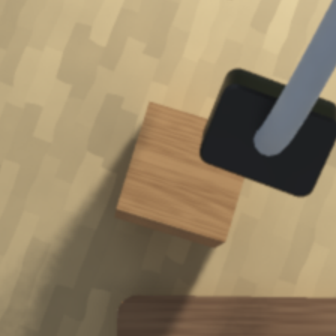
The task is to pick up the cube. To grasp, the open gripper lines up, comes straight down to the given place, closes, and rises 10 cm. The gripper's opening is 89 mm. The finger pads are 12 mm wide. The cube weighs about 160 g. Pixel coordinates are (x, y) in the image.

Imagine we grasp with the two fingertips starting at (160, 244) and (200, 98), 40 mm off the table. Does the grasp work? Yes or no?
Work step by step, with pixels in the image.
Way in: clear.
The fingers overlap it by 24 mm from their tips.
Width at the pads: 63 mm
Once gripped, the pads press on it head-on.
Weight: about 160 g
Center of mass: (183, 177), 3 mm horizontally from the middle of where it's gripped
The pads can hold that.
Answer: Yes
